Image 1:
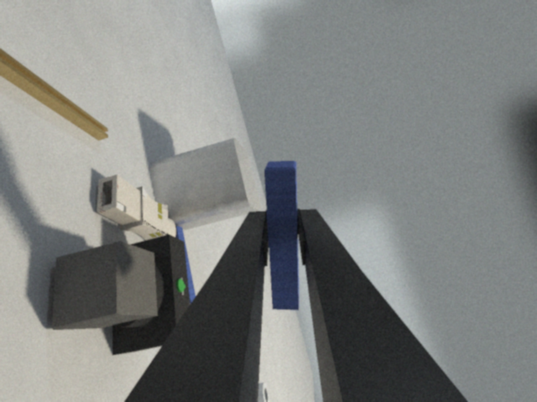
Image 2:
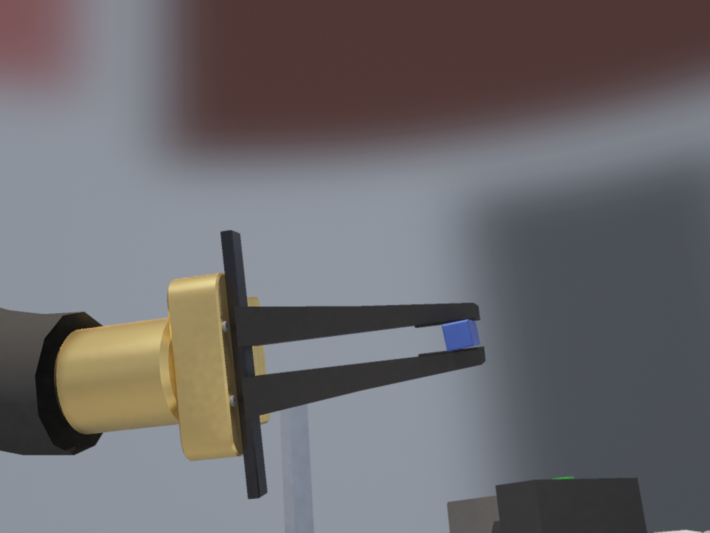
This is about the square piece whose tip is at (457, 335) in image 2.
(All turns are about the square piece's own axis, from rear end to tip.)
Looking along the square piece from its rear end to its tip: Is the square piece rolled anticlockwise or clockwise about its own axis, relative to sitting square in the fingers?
Clockwise
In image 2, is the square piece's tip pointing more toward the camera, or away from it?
Toward
